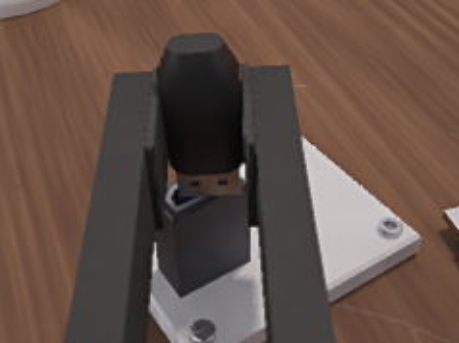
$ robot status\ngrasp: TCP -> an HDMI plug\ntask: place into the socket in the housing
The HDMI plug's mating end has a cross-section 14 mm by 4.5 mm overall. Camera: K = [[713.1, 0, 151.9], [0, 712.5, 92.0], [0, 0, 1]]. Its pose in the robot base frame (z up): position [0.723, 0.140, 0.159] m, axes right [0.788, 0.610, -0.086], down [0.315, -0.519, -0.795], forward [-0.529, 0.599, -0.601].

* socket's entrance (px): [199, 187]
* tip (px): [210, 189]
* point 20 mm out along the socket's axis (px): [194, 119]
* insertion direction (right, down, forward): [0.09, 0.79, 0.60]
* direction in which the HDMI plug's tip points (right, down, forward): [0.12, 0.78, 0.61]
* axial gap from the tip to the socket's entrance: 0.4 mm
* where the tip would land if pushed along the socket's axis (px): [210, 190]
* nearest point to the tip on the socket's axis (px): [198, 185]
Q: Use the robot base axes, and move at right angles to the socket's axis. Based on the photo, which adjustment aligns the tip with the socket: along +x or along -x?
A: -x
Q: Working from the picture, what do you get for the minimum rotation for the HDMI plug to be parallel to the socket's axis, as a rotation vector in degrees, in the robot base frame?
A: [-2, 1, 0]
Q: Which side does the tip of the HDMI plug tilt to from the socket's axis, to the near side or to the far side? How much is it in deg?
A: 1° to the far side
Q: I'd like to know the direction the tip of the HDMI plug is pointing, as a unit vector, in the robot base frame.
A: [0.02, 0.04, -1.00]
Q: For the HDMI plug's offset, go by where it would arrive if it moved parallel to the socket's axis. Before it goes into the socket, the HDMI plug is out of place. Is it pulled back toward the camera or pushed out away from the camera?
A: Pulled back
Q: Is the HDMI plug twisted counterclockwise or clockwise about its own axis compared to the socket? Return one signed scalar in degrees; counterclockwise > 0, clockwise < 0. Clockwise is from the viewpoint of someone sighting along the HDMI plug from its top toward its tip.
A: -33
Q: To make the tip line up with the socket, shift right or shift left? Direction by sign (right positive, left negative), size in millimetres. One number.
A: -2.5
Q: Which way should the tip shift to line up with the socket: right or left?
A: left
